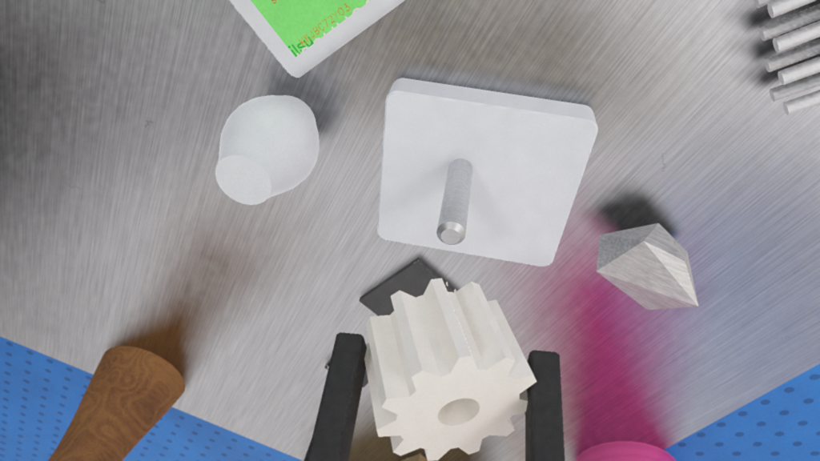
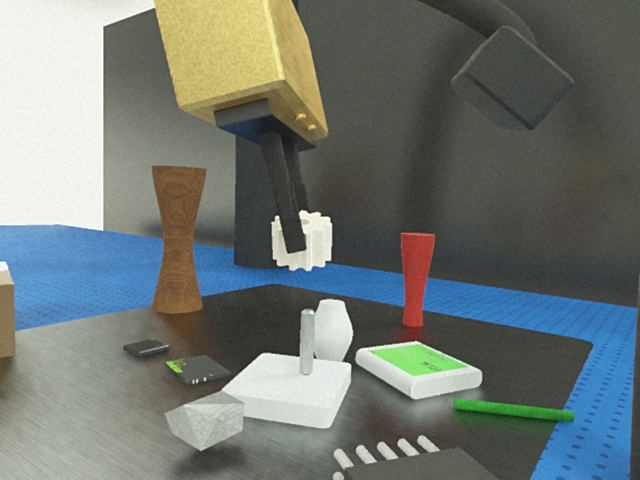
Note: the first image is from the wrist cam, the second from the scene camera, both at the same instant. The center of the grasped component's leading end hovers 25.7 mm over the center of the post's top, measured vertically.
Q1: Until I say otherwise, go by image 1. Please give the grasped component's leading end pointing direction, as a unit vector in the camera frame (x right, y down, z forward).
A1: [-0.20, -0.58, 0.79]
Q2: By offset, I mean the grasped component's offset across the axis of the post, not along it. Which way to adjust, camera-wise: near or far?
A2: Near.
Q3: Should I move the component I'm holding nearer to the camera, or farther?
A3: I should move it nearer.
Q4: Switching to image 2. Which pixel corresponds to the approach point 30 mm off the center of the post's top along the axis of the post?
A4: (310, 248)
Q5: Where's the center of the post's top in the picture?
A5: (308, 309)
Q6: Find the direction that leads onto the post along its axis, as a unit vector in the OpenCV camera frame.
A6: [-0.04, 1.00, 0.09]
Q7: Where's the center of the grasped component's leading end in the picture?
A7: (302, 256)
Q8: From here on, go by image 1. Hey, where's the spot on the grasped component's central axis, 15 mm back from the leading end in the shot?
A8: (453, 395)
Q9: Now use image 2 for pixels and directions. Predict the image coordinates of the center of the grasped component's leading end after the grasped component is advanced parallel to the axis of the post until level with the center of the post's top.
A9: (300, 308)
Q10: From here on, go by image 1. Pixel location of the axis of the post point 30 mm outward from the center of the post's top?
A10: (435, 334)
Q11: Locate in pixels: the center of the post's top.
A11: (450, 236)
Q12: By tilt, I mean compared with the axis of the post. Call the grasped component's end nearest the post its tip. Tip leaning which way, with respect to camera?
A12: Away from the camera.
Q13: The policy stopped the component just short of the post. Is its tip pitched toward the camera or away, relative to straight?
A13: Its tip is pitched away from the camera.
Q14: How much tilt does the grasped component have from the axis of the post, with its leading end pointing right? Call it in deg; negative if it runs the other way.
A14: -20
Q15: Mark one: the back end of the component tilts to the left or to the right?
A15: right
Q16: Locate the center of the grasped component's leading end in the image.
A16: (432, 332)
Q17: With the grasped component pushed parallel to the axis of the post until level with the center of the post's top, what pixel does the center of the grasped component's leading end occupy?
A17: (445, 250)
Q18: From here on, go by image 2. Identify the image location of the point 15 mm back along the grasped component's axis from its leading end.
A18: (301, 228)
